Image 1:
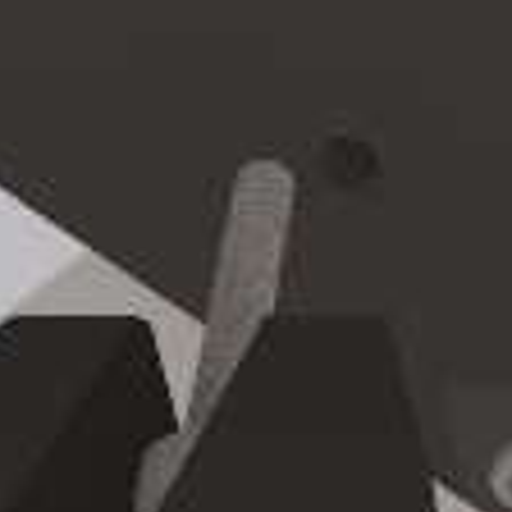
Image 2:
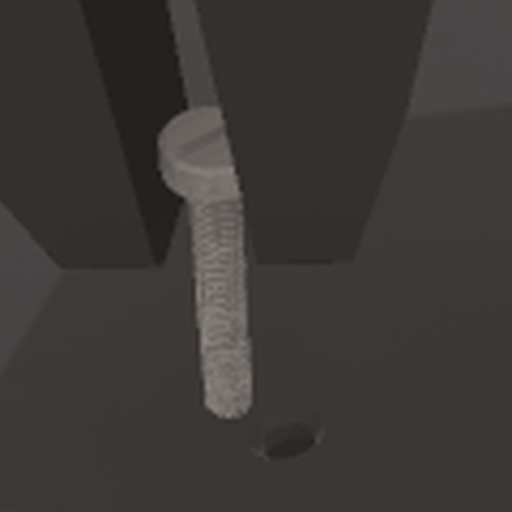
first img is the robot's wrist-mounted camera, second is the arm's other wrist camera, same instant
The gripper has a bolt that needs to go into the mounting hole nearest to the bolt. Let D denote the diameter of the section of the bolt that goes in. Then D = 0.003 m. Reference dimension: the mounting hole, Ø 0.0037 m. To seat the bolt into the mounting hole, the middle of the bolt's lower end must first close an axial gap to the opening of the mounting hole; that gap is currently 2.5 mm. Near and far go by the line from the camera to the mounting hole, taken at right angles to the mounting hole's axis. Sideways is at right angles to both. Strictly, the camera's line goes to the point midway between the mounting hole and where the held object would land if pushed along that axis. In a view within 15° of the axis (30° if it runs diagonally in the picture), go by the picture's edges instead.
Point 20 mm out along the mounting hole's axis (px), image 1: (184, 411)
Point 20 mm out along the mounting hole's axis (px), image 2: (203, 165)

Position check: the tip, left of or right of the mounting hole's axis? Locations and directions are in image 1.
Left

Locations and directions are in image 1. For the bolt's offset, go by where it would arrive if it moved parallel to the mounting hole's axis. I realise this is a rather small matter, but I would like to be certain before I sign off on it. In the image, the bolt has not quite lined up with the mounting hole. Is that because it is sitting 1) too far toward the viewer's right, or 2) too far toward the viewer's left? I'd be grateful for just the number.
2
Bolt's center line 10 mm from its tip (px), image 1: (239, 317)
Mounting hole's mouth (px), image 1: (344, 169)
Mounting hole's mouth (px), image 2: (286, 433)
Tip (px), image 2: (228, 401)
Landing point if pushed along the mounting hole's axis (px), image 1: (284, 155)
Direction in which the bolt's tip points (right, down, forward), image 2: [-0.10, 0.62, 0.78]

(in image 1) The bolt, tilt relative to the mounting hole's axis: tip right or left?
Left

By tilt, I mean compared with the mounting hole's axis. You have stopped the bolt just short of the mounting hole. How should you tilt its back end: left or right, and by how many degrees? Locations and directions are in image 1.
Left, 16°
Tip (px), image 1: (265, 180)
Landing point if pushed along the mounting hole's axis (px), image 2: (238, 431)
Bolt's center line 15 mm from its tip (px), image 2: (216, 226)

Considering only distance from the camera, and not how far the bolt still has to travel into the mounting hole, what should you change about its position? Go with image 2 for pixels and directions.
Move it closer to the camera

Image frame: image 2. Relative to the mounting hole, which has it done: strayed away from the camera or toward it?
away

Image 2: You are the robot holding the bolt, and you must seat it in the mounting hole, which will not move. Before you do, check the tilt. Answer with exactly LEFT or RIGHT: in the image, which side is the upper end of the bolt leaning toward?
RIGHT

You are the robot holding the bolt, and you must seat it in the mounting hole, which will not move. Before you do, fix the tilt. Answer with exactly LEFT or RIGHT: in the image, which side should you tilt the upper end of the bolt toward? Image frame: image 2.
LEFT

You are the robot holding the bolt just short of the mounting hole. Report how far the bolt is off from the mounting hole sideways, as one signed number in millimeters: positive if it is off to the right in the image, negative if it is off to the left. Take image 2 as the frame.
-2.8 mm

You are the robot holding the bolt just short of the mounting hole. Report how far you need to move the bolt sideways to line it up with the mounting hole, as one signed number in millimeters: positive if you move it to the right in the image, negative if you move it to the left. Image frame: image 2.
+2.8 mm
